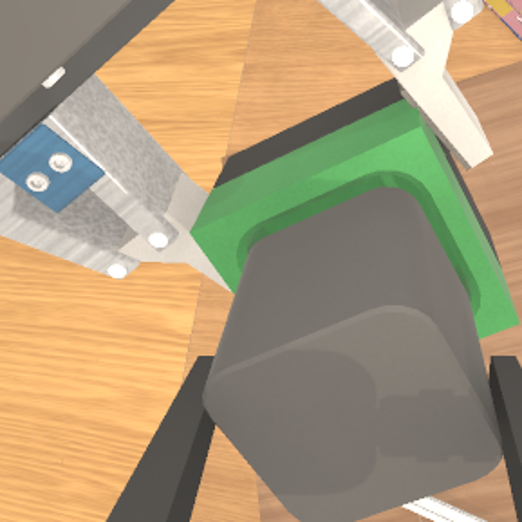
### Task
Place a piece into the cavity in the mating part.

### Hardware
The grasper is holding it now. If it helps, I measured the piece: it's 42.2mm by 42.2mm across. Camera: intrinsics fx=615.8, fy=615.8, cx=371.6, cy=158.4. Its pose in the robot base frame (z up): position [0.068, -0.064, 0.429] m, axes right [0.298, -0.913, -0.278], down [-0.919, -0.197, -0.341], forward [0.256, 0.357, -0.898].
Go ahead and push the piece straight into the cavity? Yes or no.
Yes. It's lined up and straight, so push it straight in.

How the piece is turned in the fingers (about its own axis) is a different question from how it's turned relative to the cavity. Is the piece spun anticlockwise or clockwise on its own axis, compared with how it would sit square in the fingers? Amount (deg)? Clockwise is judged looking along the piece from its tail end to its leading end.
Anticlockwise, 27°

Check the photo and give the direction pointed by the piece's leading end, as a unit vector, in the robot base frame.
[0.61, 0.41, -0.68]

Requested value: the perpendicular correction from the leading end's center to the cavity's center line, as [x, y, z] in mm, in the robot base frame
[0.0, 0.0, -0.1]
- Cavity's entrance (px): [360, 280]
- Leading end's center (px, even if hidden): [360, 284]
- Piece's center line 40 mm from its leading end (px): [357, 423]
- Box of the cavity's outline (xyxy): [230, 165, 483, 376]
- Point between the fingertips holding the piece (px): [357, 368]
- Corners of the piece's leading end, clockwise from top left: [238, 250], [402, 177], [476, 315], [324, 374]
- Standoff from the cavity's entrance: 1.6 mm
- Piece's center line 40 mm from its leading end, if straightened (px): [356, 423]
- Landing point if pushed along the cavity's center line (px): [360, 279]
